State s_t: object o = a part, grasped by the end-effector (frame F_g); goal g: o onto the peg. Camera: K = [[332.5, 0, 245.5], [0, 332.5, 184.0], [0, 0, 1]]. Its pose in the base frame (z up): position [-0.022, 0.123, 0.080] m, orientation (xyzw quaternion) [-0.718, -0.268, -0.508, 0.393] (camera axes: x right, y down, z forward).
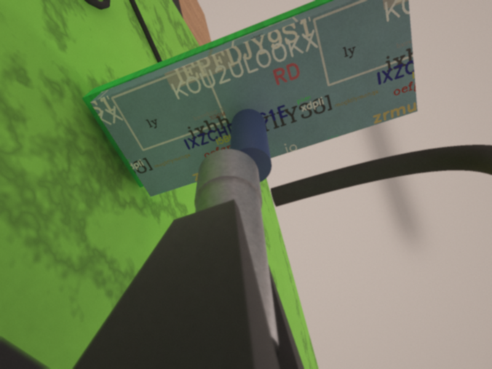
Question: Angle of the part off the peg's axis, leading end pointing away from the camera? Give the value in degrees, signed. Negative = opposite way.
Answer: -2
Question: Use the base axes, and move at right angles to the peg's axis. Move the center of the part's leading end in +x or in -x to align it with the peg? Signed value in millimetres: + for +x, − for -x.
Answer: 3.1
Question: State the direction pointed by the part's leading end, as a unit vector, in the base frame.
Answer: [-0.04, 1.00, -0.02]
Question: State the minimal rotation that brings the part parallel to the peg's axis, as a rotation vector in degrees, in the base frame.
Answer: [1, 0, -2]
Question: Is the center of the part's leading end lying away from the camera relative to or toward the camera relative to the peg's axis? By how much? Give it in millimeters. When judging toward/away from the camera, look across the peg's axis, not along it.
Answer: Toward, 0.8 mm
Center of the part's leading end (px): (228, 175)
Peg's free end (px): (250, 166)
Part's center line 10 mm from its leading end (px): (228, 194)
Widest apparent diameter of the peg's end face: 43 px
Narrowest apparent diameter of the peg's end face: 37 px
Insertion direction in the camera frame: [-0.01, -0.55, 0.84]
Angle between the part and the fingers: 0 degrees
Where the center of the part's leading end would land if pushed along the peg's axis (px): (229, 164)
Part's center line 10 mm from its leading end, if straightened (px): (227, 193)
